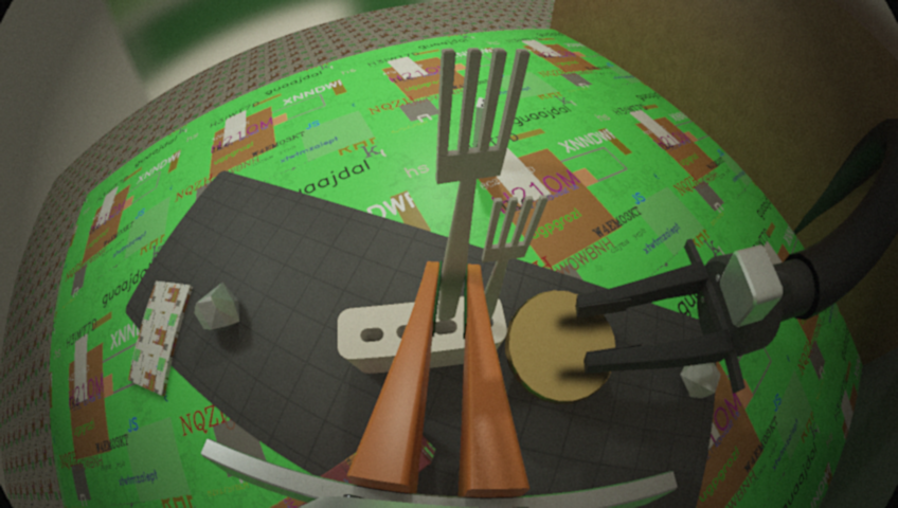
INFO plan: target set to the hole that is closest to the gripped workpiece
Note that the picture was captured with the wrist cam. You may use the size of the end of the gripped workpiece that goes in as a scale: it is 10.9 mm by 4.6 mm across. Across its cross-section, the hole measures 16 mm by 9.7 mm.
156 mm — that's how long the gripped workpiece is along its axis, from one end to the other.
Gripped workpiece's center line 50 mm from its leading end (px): [452, 282]
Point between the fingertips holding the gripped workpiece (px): [453, 269]
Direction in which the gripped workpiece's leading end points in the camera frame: [-0.06, 0.51, 0.86]
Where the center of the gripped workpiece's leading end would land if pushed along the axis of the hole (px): [446, 326]
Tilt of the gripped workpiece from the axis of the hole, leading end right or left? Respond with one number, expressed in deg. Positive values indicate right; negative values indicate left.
-2.4
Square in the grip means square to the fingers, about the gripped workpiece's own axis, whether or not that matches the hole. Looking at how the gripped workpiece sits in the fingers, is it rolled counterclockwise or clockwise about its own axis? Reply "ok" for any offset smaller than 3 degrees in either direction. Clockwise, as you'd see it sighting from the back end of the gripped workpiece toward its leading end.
Counterclockwise
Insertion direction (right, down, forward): [-0.02, 0.52, 0.85]
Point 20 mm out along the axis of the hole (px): [445, 316]
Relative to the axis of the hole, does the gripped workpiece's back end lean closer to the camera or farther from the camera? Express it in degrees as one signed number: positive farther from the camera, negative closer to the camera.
-0.9
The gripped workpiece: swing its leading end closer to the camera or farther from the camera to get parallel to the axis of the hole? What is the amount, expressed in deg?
Closer, 0.9 degrees
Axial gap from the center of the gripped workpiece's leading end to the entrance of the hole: 16.4 mm
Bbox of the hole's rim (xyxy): [433, 319, 457, 334]
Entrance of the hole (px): [445, 327]
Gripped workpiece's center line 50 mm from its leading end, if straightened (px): [447, 281]
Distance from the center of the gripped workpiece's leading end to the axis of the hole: 0.6 mm
